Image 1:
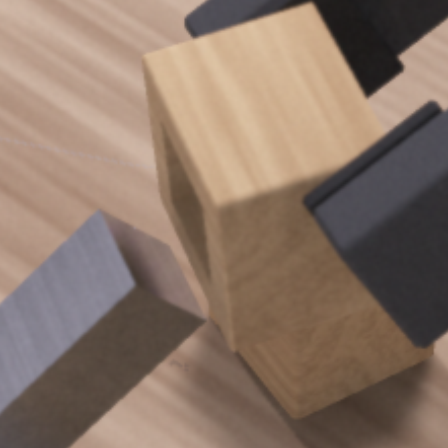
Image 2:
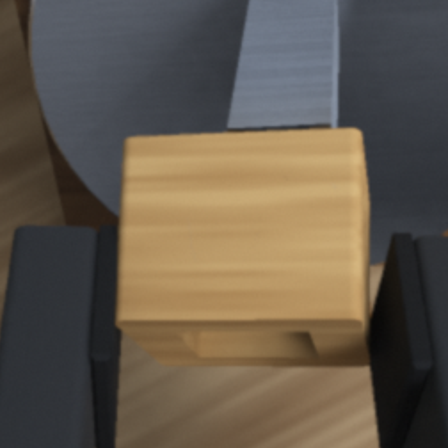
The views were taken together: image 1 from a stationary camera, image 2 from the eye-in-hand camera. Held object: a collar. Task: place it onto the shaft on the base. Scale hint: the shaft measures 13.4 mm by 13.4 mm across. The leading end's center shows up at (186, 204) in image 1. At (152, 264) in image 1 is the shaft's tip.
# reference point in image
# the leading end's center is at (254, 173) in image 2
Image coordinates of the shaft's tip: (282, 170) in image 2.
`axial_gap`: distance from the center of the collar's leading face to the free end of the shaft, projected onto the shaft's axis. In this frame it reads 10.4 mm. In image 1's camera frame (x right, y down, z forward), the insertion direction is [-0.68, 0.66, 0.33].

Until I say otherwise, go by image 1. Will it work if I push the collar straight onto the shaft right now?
No. Swing the collar's back end 25 deg up in the image and 28 deg toward the camera, pivoting on its leading end. Shift the collar 2.4 mm down in the image and 6.1 mm away from the camera. Then slide it straight on.

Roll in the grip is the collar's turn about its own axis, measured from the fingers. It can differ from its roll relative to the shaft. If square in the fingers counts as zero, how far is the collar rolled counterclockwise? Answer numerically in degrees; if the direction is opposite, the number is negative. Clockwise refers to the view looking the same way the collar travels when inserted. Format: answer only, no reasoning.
13
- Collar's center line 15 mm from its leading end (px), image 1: (305, 166)
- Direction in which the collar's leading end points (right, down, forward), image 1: [-0.95, 0.30, -0.13]
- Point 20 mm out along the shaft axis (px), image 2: (274, 260)
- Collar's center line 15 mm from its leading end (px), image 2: (251, 293)
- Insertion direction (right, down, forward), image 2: [0.12, -0.61, 0.78]
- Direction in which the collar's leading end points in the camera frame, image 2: [0.04, -0.97, 0.25]
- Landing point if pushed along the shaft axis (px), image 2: (260, 130)
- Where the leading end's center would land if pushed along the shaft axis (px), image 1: (126, 261)

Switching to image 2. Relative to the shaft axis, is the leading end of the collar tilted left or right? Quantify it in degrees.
Left, 5 deg

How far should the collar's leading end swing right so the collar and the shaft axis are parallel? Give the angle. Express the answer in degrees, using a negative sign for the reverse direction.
5

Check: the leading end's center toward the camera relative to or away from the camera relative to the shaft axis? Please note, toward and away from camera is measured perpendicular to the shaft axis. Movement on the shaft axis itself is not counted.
Toward

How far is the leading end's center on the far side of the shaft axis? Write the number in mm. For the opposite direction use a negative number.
-5.6
